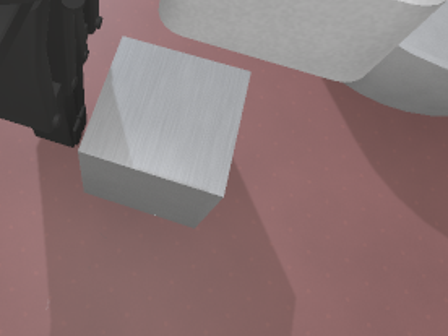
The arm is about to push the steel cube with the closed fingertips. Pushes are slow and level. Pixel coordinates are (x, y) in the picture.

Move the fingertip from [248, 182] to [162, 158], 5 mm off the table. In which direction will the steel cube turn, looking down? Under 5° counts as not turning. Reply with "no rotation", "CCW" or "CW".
no rotation
